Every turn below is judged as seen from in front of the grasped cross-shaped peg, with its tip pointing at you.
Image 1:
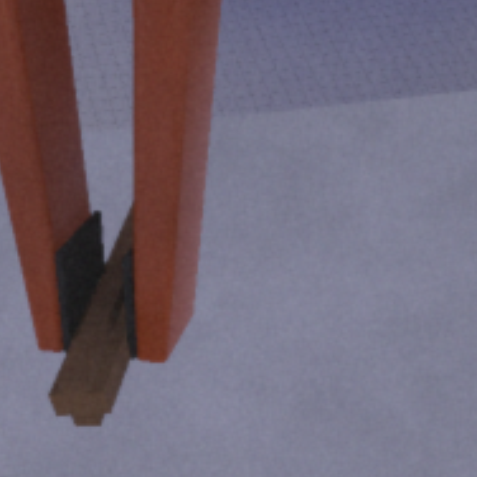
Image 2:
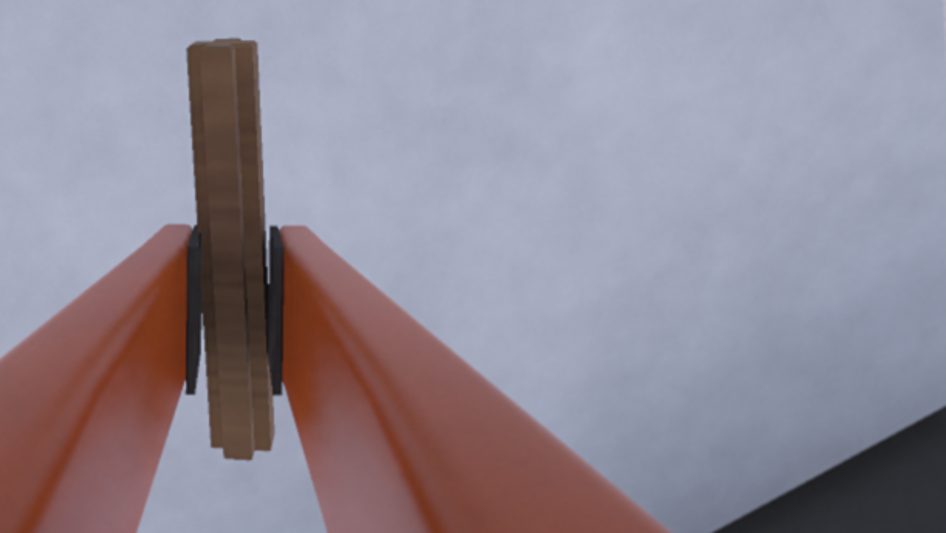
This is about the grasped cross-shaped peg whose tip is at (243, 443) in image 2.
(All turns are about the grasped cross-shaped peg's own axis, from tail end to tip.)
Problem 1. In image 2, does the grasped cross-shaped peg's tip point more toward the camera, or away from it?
Away
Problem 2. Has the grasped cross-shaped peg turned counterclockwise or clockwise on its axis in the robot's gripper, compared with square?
Counterclockwise
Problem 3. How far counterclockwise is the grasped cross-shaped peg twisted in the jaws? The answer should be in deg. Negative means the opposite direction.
10
